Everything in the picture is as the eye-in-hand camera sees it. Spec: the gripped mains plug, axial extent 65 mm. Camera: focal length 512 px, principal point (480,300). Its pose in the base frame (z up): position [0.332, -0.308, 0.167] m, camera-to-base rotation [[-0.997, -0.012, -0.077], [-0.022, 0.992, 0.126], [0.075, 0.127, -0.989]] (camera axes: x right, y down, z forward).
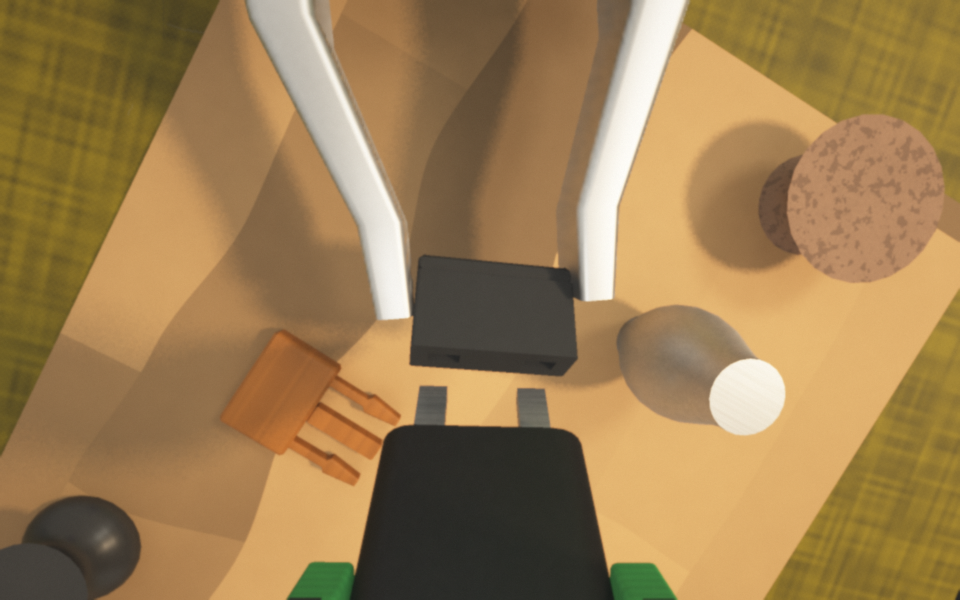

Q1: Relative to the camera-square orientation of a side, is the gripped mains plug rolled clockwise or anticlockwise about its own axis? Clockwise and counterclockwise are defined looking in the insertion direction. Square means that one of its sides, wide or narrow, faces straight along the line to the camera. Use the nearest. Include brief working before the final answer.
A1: Across its tip, its midline runs from (420,390) to (543,393)
Square to the camera, that would run from (420,391) to (544,392)
So it's rolled about 2° clockwise
Answer: clockwise
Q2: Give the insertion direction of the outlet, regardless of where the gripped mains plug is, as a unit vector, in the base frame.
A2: [-0.05, -0.82, -0.57]
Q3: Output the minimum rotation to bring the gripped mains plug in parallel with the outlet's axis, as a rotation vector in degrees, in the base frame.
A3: [-30, 0, 2]
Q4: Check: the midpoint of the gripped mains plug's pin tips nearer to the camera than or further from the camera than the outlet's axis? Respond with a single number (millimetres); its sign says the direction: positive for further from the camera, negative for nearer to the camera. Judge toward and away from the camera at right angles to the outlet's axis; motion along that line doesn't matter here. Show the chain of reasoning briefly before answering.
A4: Tip at (482,392), outlet at (491,361)
Gap along the axis ≈ 6.1 mm
Pushed straight in, it lands at (482,366)
Its miss has a component of 5.0 px further from the camera
Scale that way ≈ 1.54 px/mm
Offset = 5.0 / 1.54 = 3.2 mm
Answer: 3.2
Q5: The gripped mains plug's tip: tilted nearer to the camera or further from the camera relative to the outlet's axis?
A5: further
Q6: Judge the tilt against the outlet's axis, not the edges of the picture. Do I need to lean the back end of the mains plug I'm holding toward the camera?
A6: No.
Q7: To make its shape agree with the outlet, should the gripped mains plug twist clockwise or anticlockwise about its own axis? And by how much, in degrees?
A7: clockwise, 7°
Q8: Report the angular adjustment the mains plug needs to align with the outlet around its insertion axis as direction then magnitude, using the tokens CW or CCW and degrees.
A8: CW 7
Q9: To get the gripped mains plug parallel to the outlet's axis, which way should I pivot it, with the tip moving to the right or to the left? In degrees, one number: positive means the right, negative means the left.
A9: 1
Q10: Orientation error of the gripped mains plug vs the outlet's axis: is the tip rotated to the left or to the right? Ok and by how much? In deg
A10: left, 1°
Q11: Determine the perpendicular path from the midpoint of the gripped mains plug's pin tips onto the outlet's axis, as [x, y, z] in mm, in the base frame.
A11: [-1.8, -1.9, 2.8]
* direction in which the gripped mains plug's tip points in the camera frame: [0.00, -0.54, 0.84]
